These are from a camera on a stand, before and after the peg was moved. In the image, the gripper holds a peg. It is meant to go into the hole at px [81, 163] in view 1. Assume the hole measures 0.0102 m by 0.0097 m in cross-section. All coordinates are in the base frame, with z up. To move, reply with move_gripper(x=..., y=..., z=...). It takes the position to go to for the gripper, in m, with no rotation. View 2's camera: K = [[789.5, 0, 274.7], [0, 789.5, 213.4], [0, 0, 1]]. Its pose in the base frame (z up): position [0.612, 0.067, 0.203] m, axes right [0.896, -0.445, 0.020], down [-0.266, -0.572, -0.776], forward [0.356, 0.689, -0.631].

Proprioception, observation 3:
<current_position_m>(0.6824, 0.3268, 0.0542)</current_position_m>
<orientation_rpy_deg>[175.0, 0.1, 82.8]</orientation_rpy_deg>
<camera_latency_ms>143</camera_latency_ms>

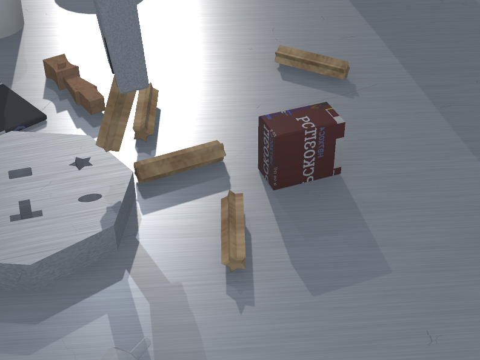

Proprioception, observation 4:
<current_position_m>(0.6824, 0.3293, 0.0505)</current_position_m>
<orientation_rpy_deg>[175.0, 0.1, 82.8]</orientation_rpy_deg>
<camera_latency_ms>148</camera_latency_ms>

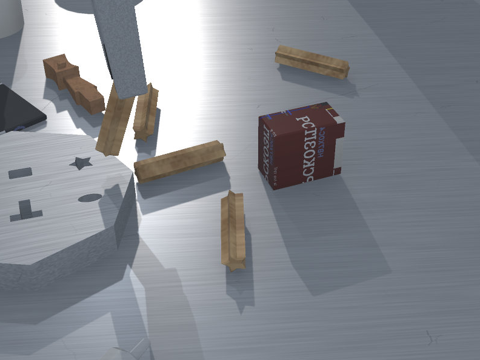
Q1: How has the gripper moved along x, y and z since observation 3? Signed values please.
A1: (0.0000, 0.0025, -0.0037)

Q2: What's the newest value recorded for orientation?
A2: [175.0, 0.1, 82.8]
